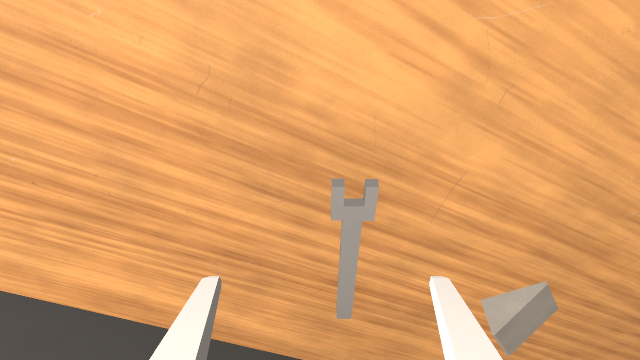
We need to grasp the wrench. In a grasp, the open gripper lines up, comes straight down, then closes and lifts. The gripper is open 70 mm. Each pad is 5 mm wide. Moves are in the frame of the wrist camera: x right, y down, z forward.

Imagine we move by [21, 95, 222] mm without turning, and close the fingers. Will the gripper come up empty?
Yes.
